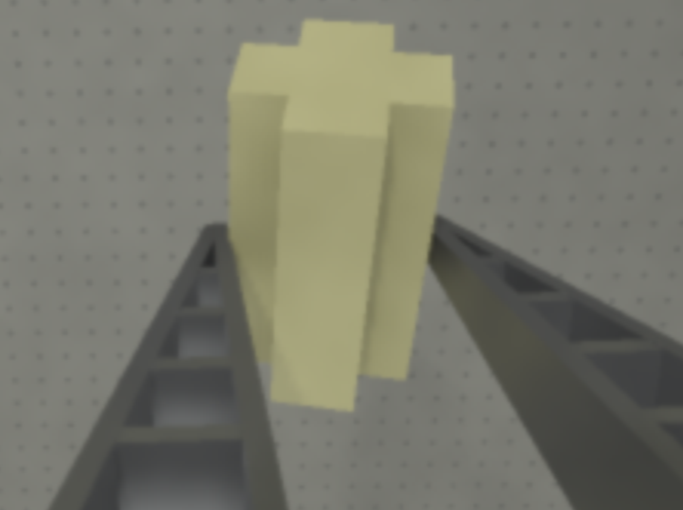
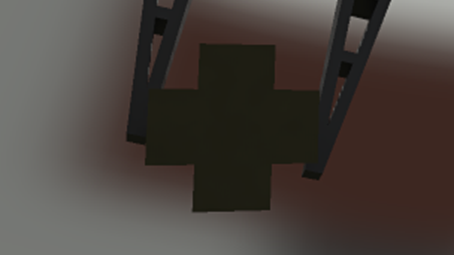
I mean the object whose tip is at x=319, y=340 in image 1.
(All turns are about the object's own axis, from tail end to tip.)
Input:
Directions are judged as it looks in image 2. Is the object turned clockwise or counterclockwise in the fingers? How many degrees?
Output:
Counterclockwise, 12°

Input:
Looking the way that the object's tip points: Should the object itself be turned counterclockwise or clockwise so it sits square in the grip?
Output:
Counterclockwise

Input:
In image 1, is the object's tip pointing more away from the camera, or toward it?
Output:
Away
